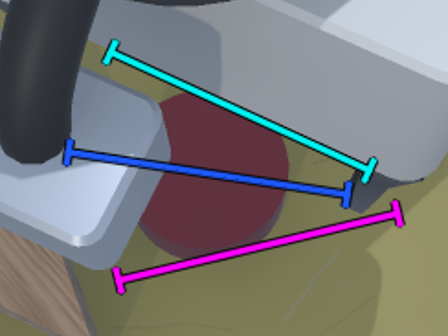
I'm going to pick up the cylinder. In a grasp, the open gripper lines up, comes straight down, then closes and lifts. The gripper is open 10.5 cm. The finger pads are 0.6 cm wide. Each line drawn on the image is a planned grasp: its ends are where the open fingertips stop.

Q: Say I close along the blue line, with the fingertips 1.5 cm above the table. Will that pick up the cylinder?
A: Yes
